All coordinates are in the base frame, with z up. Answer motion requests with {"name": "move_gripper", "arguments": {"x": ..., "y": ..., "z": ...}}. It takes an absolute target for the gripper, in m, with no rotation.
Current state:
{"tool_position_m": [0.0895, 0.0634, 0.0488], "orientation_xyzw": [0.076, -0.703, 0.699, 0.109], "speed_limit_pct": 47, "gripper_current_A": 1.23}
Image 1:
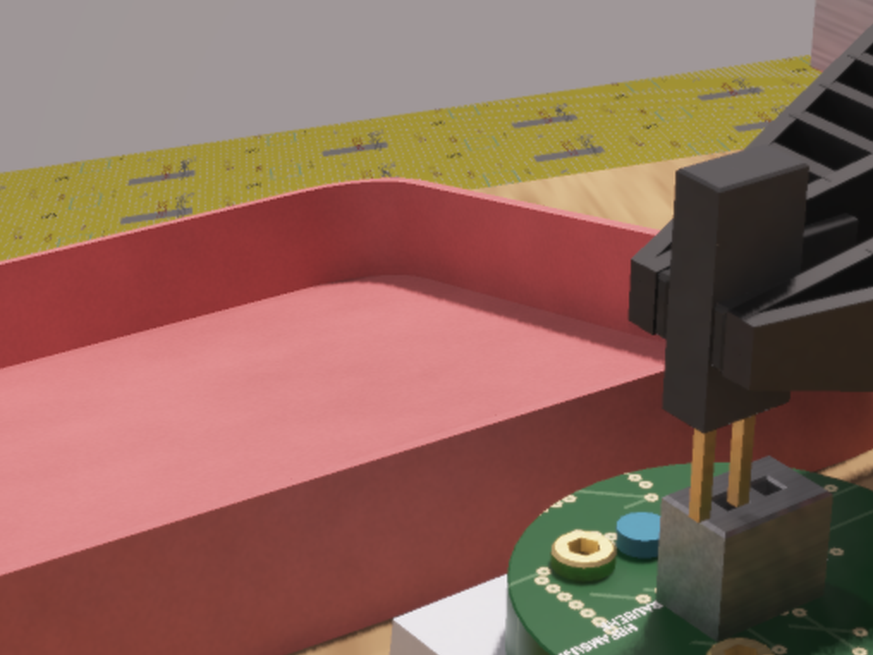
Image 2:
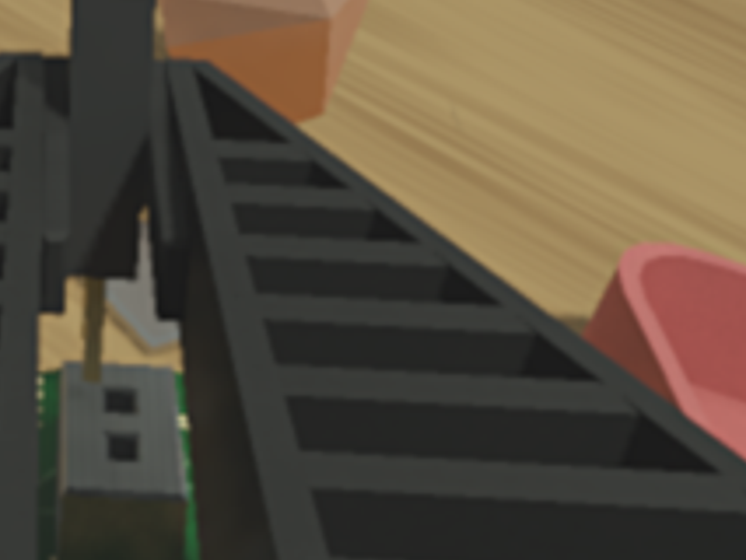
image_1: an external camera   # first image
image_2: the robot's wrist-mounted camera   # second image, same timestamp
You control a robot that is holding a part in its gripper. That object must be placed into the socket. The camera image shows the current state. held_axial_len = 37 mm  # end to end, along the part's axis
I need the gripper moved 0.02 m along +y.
{"name": "move_gripper", "arguments": {"x": 0.0895, "y": 0.0834, "z": 0.0488}}
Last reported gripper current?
1.23 A
